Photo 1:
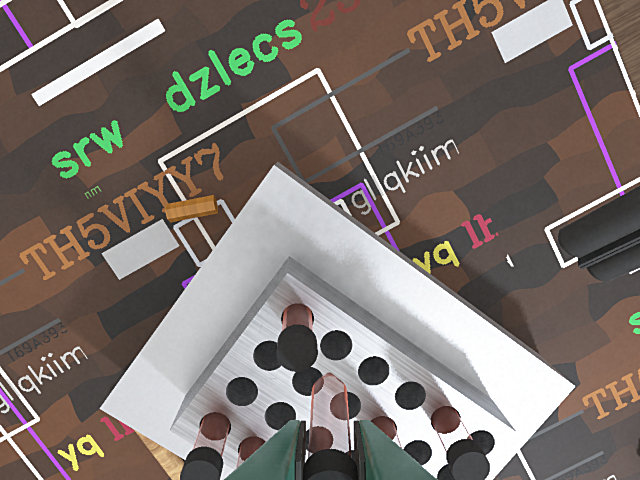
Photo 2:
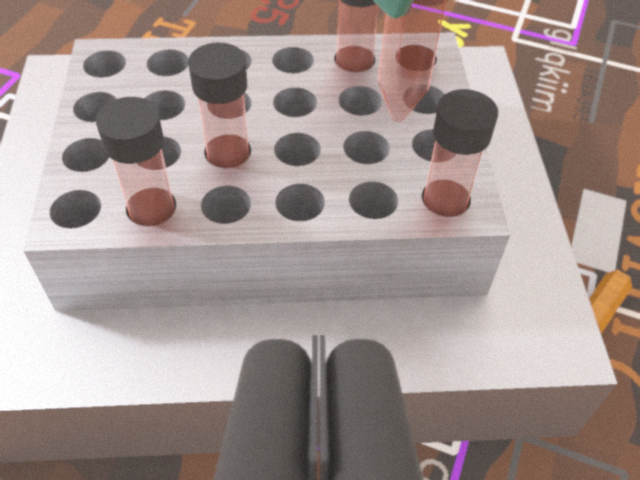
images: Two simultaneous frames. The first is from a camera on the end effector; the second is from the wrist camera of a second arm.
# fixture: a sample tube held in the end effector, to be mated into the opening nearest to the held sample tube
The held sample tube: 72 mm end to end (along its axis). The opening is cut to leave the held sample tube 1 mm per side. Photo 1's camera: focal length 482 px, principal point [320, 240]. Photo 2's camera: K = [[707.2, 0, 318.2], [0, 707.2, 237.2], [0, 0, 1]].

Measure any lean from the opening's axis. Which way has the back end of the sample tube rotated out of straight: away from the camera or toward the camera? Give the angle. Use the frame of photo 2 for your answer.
Away from the camera, 4°

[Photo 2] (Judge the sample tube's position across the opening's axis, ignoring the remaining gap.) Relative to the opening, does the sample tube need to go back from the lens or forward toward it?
Forward toward the lens, 4 mm.

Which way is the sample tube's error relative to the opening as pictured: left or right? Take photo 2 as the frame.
Right
